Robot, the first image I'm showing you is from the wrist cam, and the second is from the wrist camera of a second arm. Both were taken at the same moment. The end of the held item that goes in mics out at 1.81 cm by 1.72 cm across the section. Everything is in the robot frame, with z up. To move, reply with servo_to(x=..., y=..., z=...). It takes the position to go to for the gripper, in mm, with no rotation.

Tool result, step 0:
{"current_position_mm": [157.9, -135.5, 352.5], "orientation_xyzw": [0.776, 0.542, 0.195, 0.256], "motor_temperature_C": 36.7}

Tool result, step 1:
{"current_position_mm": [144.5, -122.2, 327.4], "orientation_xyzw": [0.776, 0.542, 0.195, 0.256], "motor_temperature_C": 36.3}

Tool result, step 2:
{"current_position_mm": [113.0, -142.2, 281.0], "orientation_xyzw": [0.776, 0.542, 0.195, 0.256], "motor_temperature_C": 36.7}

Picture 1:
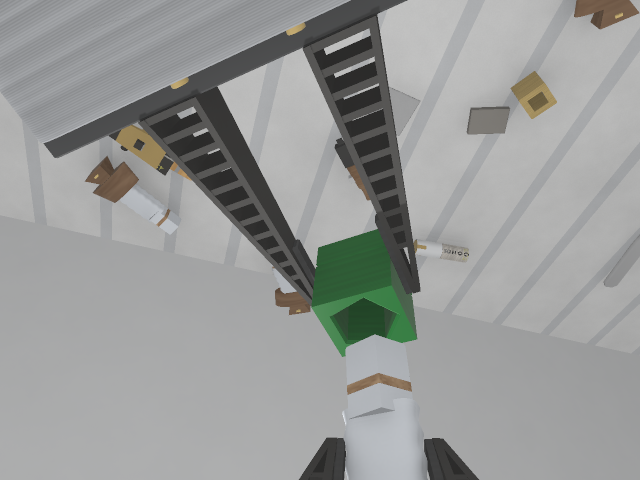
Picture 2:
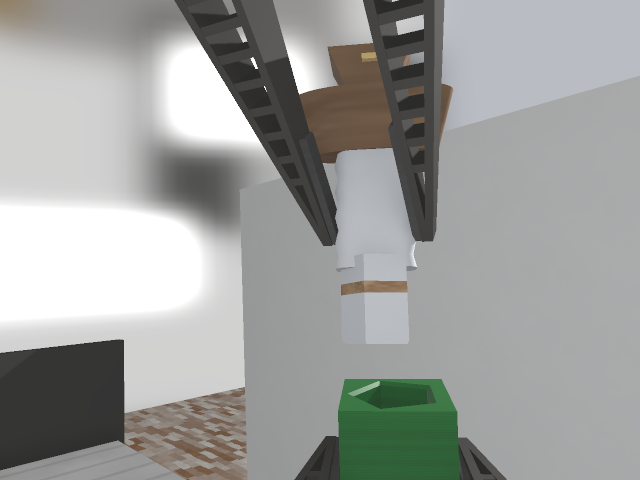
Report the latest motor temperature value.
36.7 C
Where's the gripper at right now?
[113.0, -142.2, 281.0]
